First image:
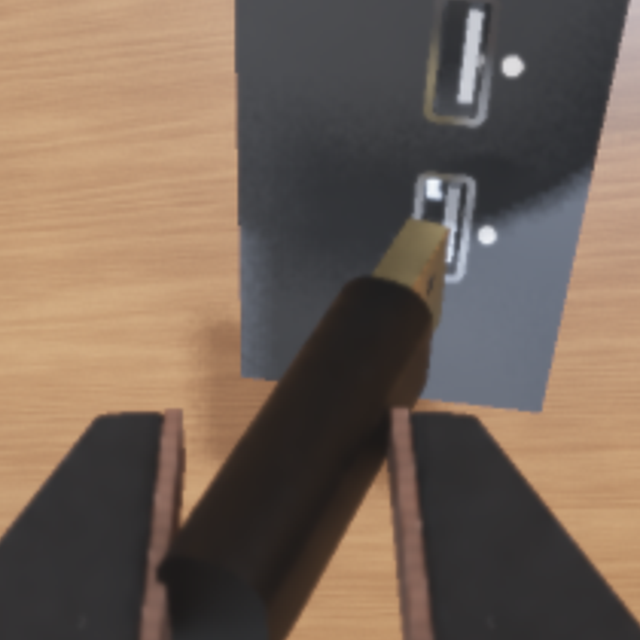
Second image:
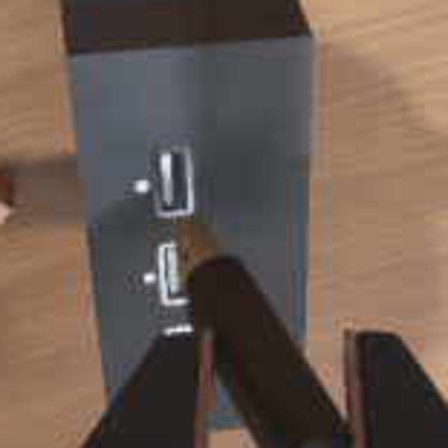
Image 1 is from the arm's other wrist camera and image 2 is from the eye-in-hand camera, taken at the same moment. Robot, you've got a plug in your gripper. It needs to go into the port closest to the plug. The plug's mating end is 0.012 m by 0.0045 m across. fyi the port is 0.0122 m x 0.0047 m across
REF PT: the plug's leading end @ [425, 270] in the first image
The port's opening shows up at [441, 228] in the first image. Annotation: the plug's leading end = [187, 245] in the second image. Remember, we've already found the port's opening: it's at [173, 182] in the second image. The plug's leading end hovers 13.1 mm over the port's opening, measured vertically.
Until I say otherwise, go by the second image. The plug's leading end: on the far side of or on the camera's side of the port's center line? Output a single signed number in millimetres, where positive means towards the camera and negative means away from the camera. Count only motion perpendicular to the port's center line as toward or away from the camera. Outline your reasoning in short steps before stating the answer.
The second image: leading end at [187, 245], port at [173, 182]
The first image: leading end at [425, 270], port at [441, 228]
Let g be the gap along the axis, d the offset away from the second image's camera, and s the offset to the right in the second image
s ≈ 0.6 mm
In the second image it looks 10.3 mm out along the axis: 0.59 g + 0.81 d = 10.3
In the first image it looks 4.4 mm out along the axis: 0.54 g - 0.84 d + 0.1 s = 4.4
Solving: g = 13.0 mm, d = 3.2 mm
Final answer: -3.2

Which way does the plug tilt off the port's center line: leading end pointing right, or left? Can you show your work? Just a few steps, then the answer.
Leading end at [187, 245]
30 mm back along its center line: [261, 369]
If it were straight, that would be at [212, 381]
The difference has a component of 51.1 px right
At about 7.19 px/mm, that's 51.1 / 7.19 = 7.1 mm
Its back end leans asin(7.1 / 30) = 14° that way, so its leading end points left
Final answer: Left

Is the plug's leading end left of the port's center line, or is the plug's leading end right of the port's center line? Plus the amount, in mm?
Right, 0.6 mm

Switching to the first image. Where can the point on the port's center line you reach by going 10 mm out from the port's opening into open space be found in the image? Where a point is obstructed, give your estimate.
[433, 280]

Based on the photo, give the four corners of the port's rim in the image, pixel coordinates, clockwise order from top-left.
[425, 178], [468, 183], [456, 276], [415, 271]

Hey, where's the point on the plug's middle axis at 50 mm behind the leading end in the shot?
[213, 620]

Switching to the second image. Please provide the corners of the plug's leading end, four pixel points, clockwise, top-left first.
[172, 219], [199, 212], [202, 270], [176, 278]

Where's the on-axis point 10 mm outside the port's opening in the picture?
[179, 218]

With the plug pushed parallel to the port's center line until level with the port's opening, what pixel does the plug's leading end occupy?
[179, 197]

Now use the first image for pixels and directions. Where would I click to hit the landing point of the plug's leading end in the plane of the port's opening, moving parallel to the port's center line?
[436, 203]

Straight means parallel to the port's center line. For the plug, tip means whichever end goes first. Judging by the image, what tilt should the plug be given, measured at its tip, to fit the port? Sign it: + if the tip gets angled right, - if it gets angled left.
-14°

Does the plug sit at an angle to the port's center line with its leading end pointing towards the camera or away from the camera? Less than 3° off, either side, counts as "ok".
ok
